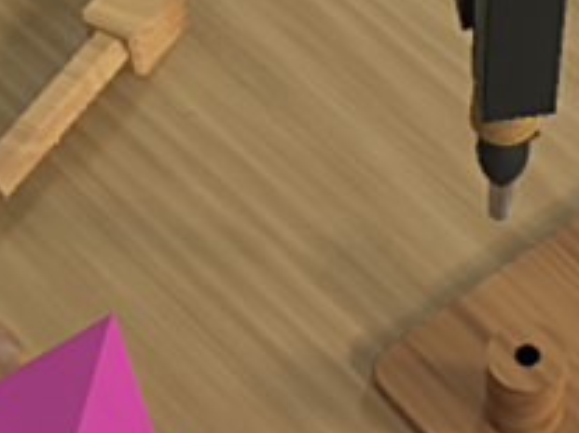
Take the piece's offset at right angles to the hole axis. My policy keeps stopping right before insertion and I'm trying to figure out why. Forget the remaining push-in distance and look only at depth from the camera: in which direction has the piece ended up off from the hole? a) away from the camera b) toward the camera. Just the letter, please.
a
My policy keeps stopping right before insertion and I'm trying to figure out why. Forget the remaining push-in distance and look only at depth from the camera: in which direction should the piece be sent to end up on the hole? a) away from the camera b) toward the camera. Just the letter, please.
b
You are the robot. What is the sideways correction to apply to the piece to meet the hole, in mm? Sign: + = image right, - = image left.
+5.3 mm
